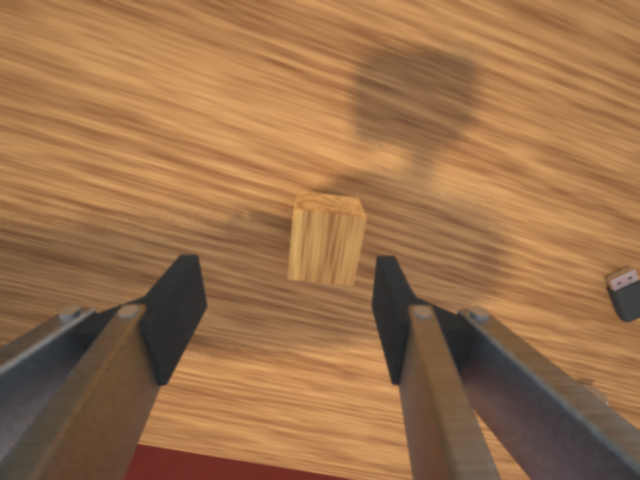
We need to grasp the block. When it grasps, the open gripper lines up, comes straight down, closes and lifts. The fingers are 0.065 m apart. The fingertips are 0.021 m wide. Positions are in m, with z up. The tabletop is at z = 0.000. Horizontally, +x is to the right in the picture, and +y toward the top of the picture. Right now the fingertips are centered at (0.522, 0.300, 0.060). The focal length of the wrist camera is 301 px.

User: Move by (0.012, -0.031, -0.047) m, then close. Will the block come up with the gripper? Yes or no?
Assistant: No
